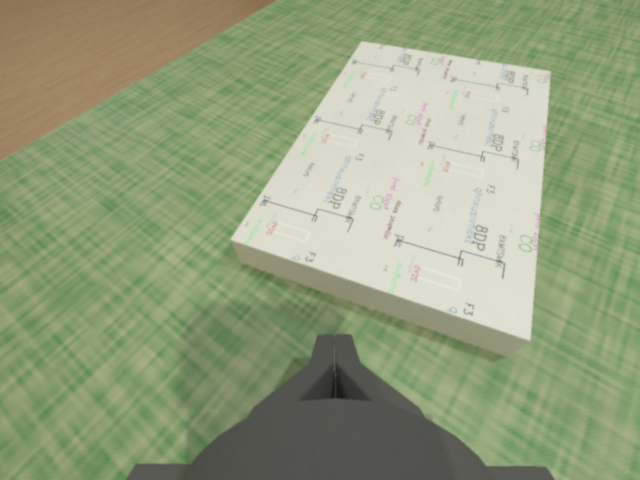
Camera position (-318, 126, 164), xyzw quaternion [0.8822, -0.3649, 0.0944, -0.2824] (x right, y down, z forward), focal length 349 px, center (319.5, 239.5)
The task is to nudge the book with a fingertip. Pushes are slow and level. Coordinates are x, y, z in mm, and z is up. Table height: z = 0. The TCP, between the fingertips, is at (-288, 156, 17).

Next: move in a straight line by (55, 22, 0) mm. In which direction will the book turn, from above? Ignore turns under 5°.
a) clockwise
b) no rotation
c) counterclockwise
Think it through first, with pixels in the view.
The push goes from (334, 356) to (379, 246).
In the view, it goes mostly up.
The center of mass is at (414, 155). Projected to the push's height, it's at (416, 148).
The push's line passes through the center of mass.
Pushing up, through the center of mass, slides it with almost no turn.
Answer: b
